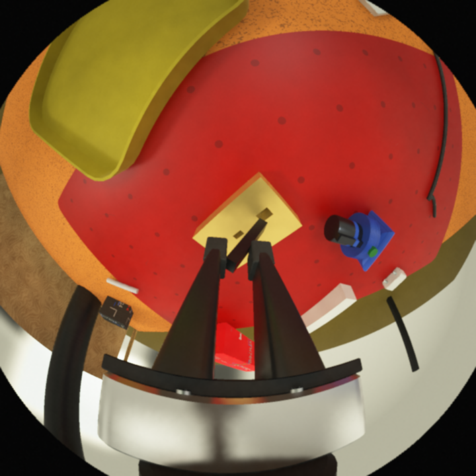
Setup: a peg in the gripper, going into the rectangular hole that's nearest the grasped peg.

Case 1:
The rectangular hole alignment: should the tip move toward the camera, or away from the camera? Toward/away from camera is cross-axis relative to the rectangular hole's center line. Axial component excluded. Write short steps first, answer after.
Tip at x=261, y=225, rectangular hole at x=264, y=215
Gap along the axis ≈ 9.1 mm
Pushed straight in, it lands at x=260, y=218
Its miss has a component of 2.5 px away from the camera
Scale that way ≈ 1.27 px/mm
Offset = 2.5 / 1.27 = 2.0 mm
So: toward
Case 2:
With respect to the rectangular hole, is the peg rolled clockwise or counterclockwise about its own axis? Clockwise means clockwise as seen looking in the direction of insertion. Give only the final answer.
counterclockwise
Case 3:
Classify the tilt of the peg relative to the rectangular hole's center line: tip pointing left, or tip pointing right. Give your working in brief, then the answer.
Tip at x=261, y=225
30 mm back along its center line: x=238, y=254
If it were straight, that would be at x=265, y=257
The difference has a component of 26.3 px left
At about 1.96 px/mm, that's 26.3 / 1.96 = 13.4 mm
Its rear end leans asin(13.4 / 30) = 27° that way, so its tip points right
So: right
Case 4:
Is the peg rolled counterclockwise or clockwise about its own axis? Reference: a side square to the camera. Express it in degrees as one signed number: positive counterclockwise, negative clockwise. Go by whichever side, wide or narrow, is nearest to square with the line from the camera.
+12
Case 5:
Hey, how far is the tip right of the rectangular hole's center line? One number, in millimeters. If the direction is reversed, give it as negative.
-3.0
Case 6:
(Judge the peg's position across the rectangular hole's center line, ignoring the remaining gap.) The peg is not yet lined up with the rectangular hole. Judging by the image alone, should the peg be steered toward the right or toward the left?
Toward the right
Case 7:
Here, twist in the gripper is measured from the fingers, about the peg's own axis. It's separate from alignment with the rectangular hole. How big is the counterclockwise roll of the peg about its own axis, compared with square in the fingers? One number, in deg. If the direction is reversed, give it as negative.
-7
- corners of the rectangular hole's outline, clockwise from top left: x=255, y=215, x=266, y=207, x=273, y=214, x=262, y=222
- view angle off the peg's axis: 39°
